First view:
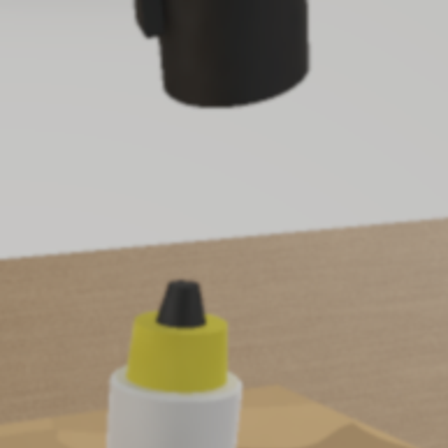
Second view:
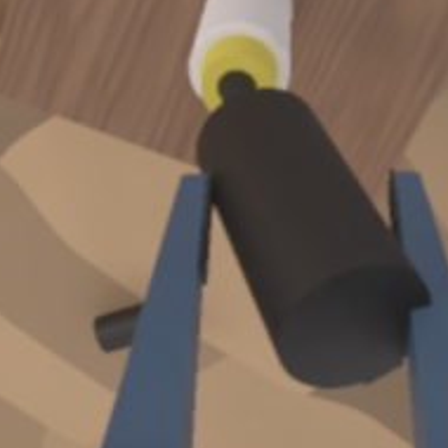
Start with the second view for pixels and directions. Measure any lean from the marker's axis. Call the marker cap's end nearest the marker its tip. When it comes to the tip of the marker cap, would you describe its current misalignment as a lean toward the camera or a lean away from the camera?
Toward

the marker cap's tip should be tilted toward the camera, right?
no

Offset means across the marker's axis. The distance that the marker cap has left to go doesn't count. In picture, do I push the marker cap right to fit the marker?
No

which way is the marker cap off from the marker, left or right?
right

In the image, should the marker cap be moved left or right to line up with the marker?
Left

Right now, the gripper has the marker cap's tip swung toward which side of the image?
Left

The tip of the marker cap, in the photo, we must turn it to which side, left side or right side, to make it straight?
right

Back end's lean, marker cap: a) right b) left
a

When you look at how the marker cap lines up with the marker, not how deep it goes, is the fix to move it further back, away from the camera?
Yes

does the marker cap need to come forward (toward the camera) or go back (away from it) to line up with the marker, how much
back, 6 mm

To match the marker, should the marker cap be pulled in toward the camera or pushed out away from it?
Pushed out
